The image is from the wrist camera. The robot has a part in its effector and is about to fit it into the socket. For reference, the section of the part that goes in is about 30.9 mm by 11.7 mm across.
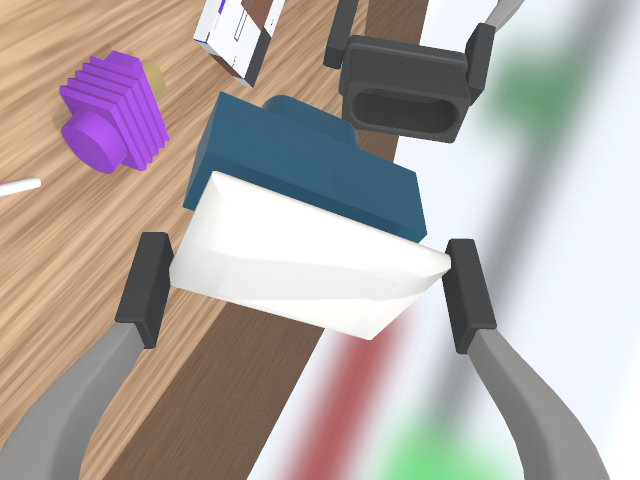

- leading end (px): [310, 123]
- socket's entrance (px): [404, 113]
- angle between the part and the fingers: 0°
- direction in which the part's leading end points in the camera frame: [0.00, -0.74, 0.67]
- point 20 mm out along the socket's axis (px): [407, 157]
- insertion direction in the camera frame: [0.06, -0.75, 0.66]
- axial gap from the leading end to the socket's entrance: 0.12 cm
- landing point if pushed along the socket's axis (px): [310, 120]
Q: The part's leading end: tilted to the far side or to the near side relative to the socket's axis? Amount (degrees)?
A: 0°
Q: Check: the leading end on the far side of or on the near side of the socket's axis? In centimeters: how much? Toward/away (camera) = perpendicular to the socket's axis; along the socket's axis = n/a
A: far side, 0.28 cm
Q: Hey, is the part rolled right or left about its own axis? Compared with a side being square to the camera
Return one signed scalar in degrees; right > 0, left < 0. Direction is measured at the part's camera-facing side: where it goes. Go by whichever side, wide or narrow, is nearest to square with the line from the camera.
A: 25
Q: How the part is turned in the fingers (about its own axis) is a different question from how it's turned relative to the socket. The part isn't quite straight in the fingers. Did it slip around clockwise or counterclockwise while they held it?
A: It slipped around clockwise, 25 degrees.
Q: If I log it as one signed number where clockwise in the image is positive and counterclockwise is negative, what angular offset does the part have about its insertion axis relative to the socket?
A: 19°
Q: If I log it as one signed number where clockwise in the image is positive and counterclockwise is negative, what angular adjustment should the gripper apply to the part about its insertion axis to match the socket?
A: -19°
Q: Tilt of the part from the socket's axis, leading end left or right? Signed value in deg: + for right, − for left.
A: -3
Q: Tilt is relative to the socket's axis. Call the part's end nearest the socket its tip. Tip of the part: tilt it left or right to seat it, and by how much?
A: Right by 3°
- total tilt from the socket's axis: 3°
